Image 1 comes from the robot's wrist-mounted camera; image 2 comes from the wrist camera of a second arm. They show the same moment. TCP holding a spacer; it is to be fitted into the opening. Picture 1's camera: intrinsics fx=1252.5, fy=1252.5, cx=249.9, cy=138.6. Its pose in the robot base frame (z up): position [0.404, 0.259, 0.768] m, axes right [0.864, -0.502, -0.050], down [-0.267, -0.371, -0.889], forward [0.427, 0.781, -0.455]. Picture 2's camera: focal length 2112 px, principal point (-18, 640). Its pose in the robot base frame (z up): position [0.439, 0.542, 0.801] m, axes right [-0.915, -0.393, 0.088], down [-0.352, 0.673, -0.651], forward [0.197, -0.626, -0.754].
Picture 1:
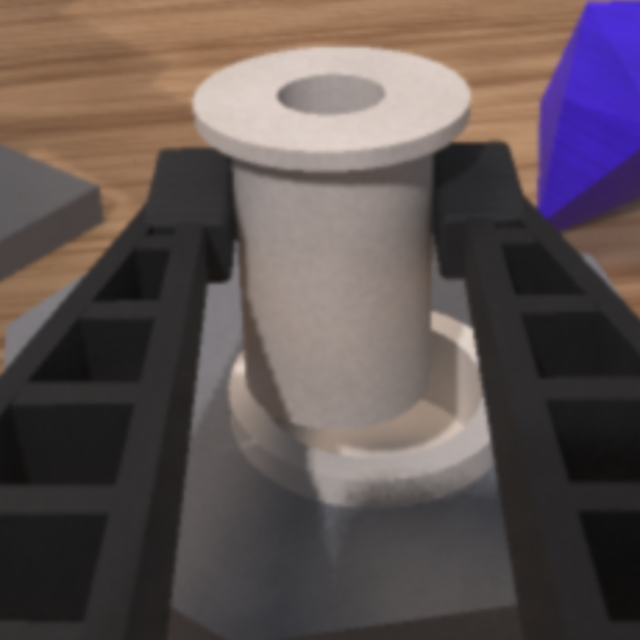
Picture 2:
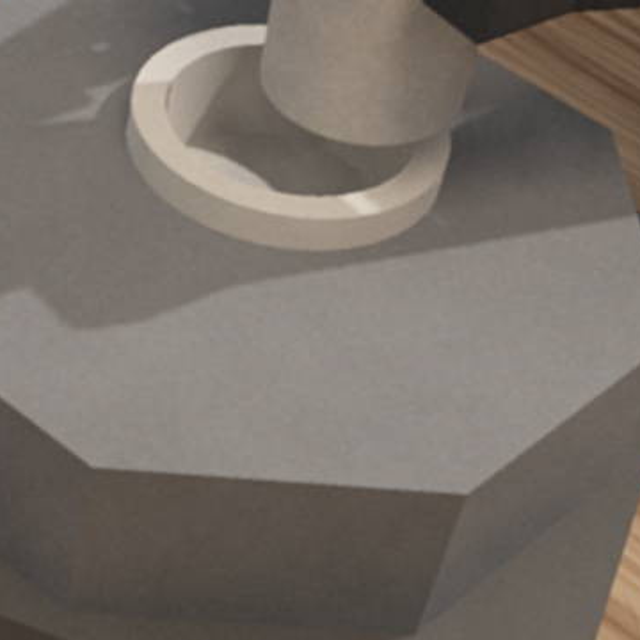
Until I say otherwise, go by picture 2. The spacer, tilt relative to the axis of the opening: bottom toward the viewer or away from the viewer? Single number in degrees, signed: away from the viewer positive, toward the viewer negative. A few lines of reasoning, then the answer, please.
If it were straight, the spacer would be seen about 57° from end-on
It's seen about 55° from end-on
Its rear end leans 57 - 55 = 2° toward the viewer, so its bottom points away from the viewer
Answer: +2
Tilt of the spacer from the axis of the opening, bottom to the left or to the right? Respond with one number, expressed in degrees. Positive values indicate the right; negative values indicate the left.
+2
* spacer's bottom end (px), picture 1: (337, 372)
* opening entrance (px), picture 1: (369, 382)
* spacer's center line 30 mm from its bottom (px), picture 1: (331, 128)
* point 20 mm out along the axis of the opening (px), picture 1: (368, 236)
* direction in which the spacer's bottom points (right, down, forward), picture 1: [0.05, 0.91, 0.41]
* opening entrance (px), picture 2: (291, 117)
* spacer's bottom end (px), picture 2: (361, 81)
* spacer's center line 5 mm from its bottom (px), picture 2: (371, 39)
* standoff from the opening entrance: 5.2 mm
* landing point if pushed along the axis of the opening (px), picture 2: (350, 124)
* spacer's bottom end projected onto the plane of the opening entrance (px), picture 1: (338, 409)
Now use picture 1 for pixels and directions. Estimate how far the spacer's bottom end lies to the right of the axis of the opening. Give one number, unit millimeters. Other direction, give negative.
-3.7
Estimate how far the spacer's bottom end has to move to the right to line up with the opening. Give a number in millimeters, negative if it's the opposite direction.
+3.7
